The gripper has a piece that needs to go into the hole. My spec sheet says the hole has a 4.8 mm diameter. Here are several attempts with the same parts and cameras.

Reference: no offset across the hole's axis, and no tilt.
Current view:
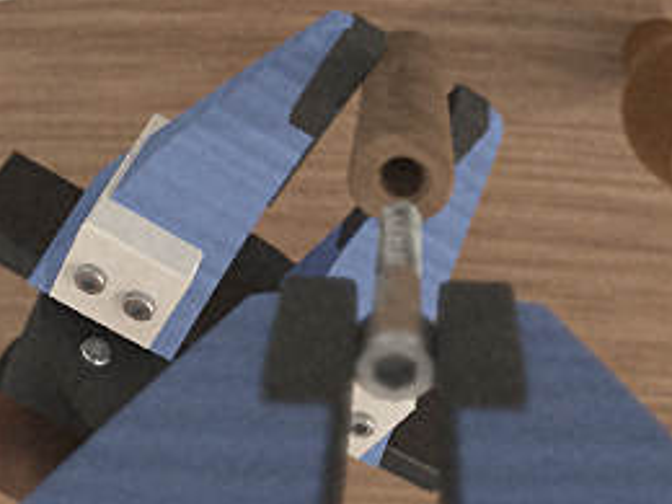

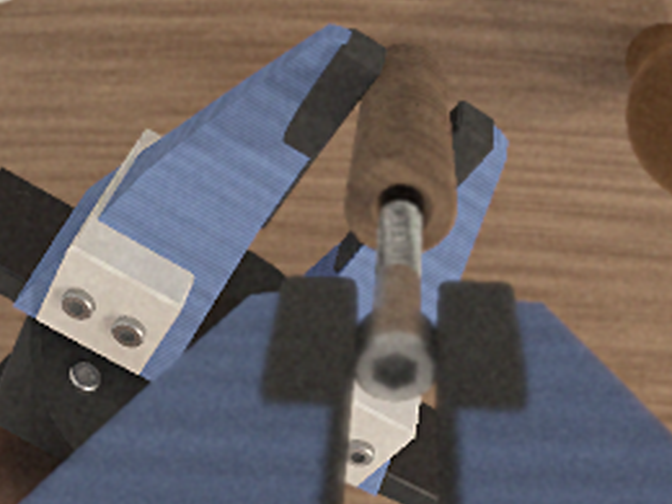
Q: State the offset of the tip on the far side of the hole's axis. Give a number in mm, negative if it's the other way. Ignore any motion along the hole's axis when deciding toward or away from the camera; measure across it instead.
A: -0.2
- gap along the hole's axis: 2.5 mm

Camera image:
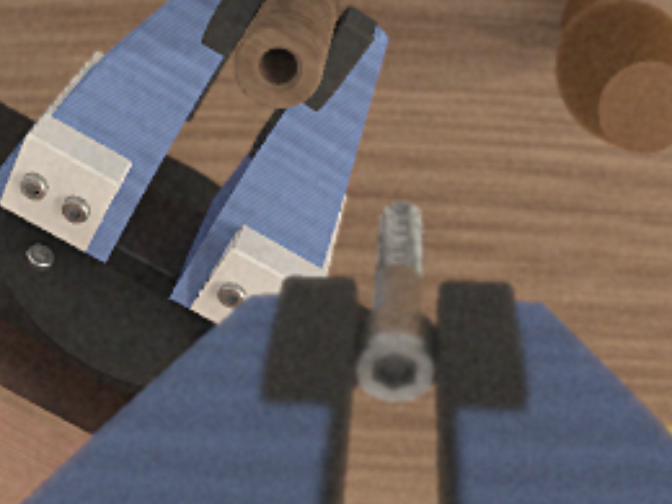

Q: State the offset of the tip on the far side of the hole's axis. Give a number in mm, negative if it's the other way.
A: 2.6
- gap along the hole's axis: 29.5 mm

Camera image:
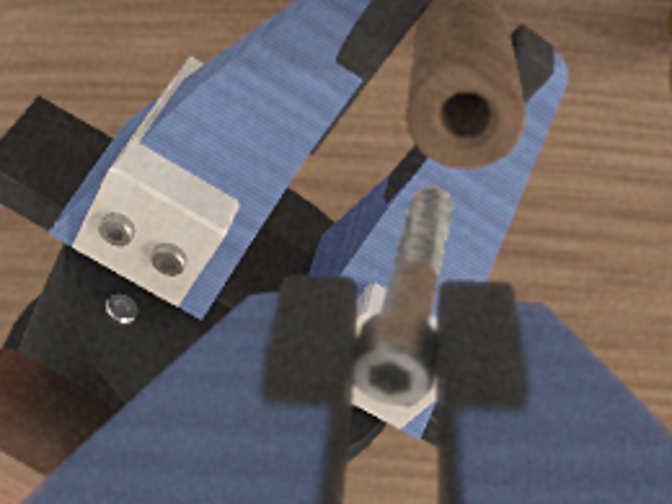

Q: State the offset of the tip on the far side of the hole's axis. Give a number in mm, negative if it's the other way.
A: 7.0
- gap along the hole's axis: 3.6 mm

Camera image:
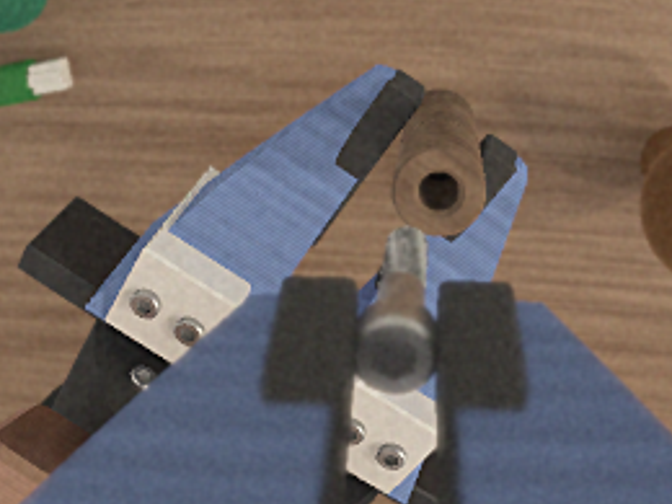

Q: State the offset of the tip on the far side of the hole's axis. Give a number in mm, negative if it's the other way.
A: -0.5
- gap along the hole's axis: 19.5 mm

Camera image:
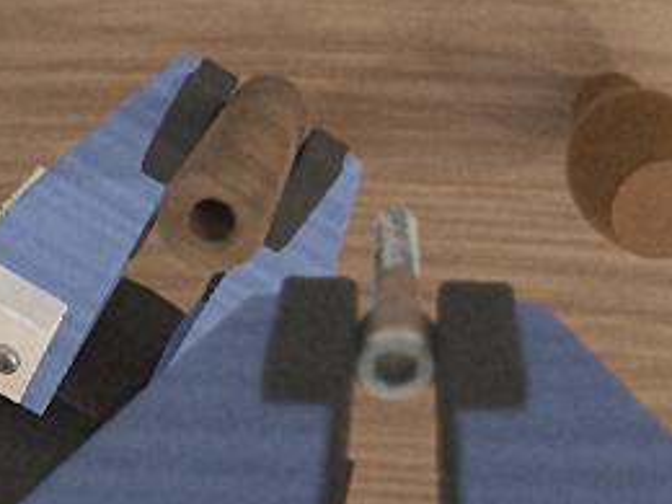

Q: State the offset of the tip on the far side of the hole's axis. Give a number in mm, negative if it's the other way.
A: -5.9
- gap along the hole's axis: 1.5 mm
